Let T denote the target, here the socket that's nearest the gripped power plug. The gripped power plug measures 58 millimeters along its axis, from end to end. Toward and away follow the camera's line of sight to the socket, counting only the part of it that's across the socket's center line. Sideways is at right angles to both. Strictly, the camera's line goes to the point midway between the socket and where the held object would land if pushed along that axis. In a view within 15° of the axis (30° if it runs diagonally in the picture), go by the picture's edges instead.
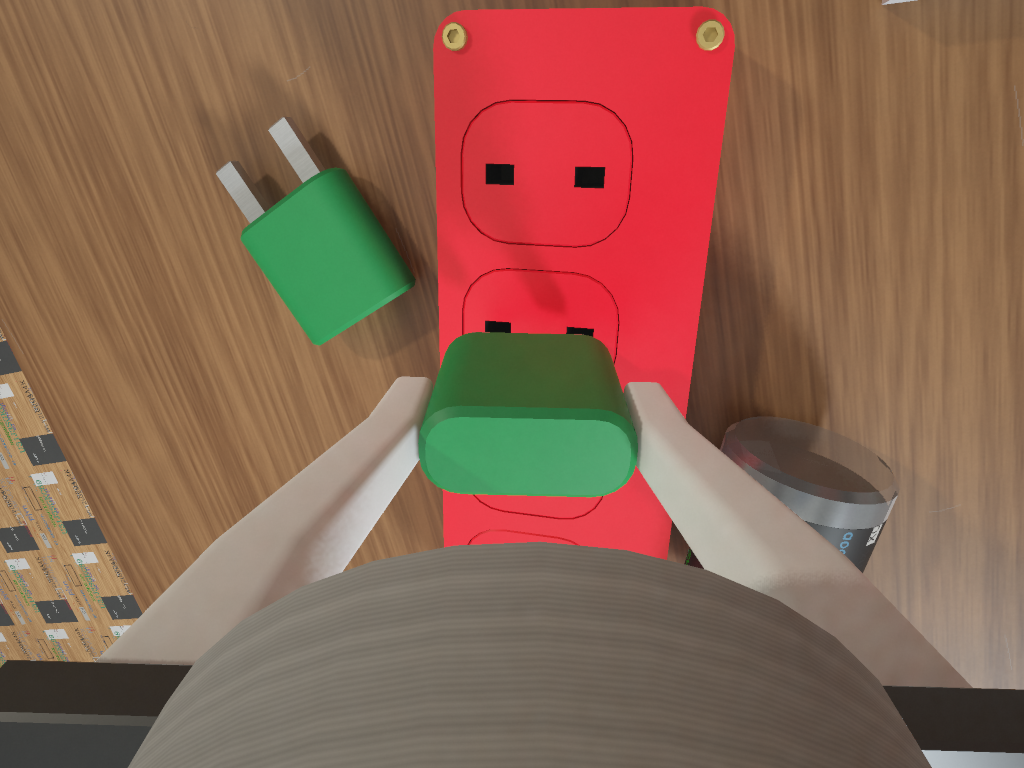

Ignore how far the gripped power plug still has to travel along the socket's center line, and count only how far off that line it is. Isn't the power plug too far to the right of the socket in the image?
No
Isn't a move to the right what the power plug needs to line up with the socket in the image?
Yes
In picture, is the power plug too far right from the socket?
No
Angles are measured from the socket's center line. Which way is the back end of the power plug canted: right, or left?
It's canted right.
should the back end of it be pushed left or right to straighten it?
left
